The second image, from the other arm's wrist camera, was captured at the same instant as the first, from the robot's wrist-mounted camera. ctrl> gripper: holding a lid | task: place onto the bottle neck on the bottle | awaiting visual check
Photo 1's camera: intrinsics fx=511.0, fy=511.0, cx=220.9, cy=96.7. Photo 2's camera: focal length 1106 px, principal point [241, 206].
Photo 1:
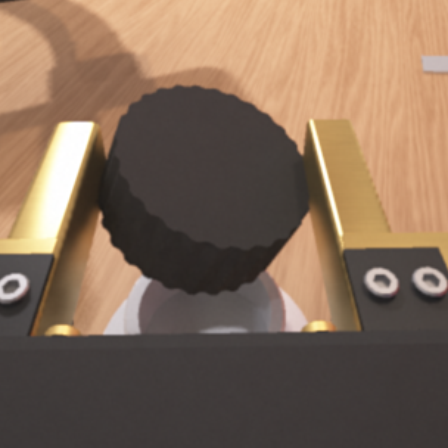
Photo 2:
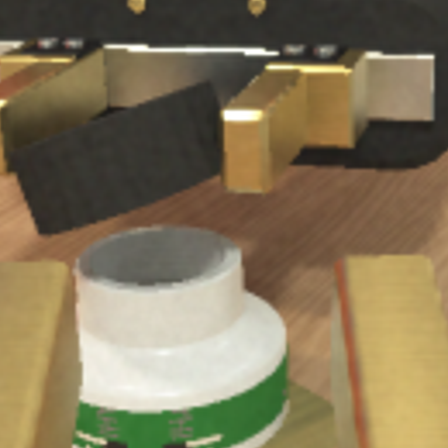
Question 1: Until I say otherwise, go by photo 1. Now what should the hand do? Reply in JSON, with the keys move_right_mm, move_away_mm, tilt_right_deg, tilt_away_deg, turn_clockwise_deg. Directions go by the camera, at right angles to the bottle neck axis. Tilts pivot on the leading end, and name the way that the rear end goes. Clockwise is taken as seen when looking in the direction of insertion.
{"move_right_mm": 1.7, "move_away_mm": -15.7, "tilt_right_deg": -20, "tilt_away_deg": 9, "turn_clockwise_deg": 0}

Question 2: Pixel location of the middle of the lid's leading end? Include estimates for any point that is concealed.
[192, 204]

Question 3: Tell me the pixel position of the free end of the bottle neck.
[204, 308]

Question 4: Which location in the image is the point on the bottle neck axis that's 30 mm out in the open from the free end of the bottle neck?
[200, 229]

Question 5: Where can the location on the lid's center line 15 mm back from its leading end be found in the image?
[211, 169]

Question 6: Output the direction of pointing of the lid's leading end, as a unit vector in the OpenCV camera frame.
[-0.34, 0.71, 0.62]

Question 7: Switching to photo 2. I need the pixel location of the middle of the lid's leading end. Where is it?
[139, 196]

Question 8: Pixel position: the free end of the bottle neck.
[158, 256]

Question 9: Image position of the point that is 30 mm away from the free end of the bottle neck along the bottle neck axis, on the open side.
[149, 143]

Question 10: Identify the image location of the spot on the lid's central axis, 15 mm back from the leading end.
[117, 136]

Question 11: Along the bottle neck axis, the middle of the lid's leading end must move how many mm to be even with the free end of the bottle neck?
22.1 mm

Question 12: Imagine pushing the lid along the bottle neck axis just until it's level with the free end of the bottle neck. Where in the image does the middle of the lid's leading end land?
[146, 282]

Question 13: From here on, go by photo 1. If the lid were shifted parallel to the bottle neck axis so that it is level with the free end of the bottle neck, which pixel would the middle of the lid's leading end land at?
[195, 259]

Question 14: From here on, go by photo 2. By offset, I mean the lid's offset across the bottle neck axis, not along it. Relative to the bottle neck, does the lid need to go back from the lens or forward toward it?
Back from the lens, 15.4 mm.

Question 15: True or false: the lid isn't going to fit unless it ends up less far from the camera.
False

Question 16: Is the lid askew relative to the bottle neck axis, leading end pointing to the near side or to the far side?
near side

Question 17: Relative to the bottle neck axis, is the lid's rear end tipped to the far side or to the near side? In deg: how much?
far side, 15°
